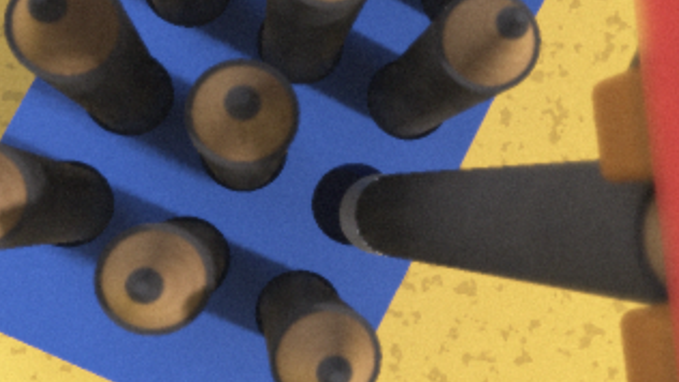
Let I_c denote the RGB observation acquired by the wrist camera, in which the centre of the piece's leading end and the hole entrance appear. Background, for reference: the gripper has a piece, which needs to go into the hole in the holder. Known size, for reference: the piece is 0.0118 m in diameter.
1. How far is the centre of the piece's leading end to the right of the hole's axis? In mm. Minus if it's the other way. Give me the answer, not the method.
1.8

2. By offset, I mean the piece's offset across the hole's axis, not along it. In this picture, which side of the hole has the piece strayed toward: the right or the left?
It has strayed toward the right.

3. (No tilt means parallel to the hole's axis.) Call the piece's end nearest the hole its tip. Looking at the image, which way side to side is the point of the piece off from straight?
Left

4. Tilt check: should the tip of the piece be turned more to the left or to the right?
right

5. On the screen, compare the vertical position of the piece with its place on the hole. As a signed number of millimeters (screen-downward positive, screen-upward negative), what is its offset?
+1.7 mm

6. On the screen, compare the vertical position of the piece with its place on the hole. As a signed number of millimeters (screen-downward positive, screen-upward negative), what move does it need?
-1.7 mm

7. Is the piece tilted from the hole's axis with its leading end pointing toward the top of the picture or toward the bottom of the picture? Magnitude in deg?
1° up

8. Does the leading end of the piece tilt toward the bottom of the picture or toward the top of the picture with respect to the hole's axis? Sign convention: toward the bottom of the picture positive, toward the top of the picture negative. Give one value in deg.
-1
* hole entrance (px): (354, 204)
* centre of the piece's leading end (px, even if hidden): (378, 214)
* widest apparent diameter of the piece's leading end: 66 px
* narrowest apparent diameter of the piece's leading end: 65 px
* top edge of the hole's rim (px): (354, 162)
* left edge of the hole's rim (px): (311, 204)
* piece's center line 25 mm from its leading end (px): (416, 216)
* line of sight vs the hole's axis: 4°
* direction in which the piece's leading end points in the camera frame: [-0.39, 0.01, 0.92]
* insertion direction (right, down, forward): [-0.28, 0.02, 0.96]

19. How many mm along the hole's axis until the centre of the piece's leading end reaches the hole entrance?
Hard to tell when looking along the axis: probably 8 to 33 mm. A look from the side would settle it.
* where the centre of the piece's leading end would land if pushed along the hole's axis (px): (365, 214)
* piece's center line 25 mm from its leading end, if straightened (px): (395, 213)
